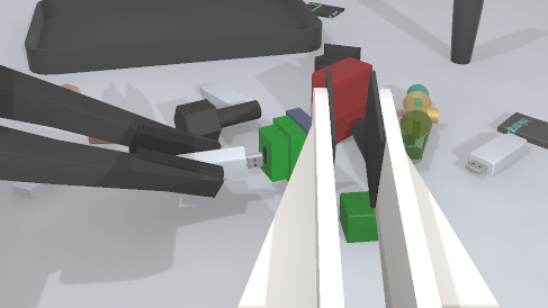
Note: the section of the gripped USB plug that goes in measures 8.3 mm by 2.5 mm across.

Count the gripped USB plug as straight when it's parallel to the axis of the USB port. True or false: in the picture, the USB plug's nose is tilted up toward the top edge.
False
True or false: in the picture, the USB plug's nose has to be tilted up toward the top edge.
True
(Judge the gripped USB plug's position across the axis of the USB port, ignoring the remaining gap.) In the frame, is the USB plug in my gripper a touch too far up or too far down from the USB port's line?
down
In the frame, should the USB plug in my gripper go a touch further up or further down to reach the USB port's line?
up
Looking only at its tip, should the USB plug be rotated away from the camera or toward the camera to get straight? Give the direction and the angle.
Away from the camera, 18°
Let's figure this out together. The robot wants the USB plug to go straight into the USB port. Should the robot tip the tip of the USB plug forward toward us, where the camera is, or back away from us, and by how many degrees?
Back away from us, 18 degrees.
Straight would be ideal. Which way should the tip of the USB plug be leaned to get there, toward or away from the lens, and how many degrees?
Away from the lens, 18°
